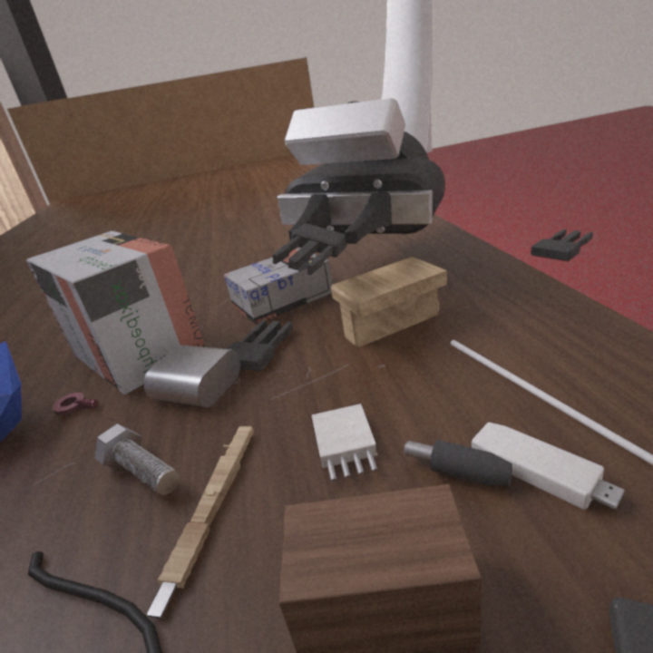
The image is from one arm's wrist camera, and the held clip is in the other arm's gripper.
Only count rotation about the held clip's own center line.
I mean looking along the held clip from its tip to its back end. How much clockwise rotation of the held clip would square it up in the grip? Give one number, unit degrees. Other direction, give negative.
-15
